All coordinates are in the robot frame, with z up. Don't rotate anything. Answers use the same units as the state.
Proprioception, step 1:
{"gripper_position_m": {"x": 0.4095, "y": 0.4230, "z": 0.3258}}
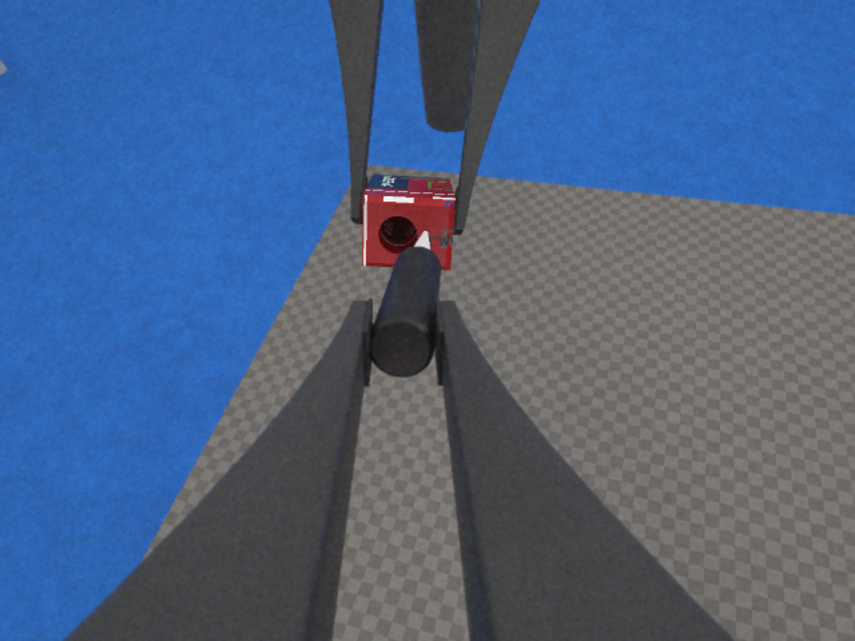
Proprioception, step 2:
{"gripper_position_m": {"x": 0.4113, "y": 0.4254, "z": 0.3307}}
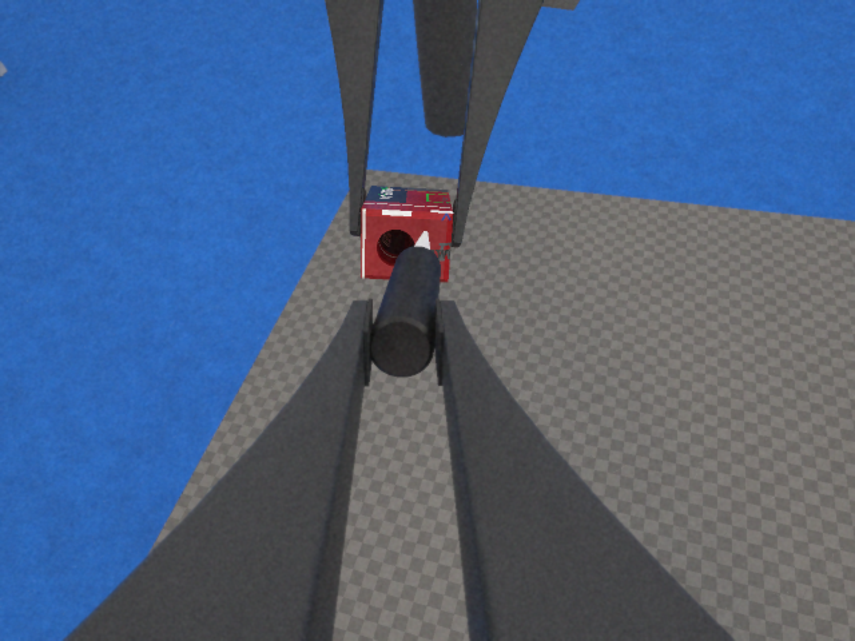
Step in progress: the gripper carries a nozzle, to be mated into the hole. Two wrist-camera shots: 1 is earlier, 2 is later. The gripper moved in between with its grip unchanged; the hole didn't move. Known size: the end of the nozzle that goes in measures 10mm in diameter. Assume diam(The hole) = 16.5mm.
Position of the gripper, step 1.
{"x": 0.4095, "y": 0.4230, "z": 0.3258}
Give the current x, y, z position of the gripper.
{"x": 0.4113, "y": 0.4254, "z": 0.3307}
